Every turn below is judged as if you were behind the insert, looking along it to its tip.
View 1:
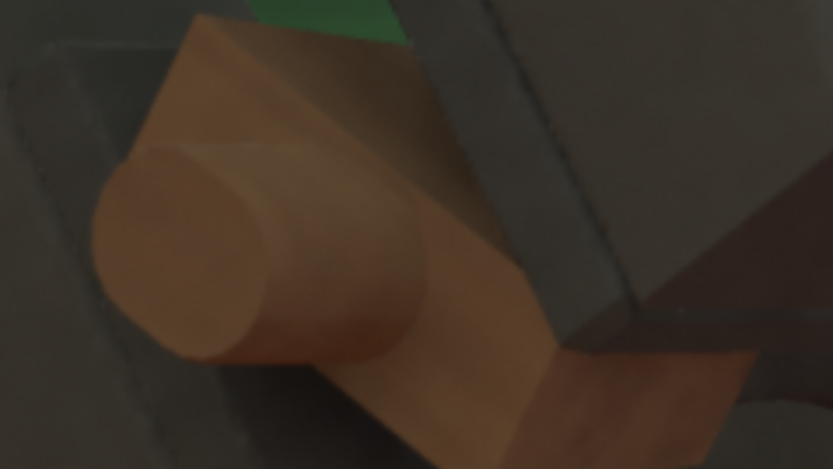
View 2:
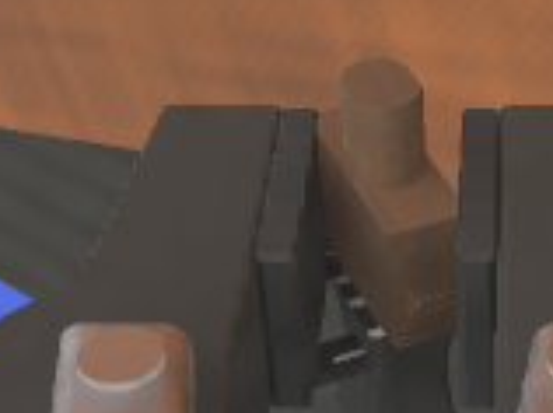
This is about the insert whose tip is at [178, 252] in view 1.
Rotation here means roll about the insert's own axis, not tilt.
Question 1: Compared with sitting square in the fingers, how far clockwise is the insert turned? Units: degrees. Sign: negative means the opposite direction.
26
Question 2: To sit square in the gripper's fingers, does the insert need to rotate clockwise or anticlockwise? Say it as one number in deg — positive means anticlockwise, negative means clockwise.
26
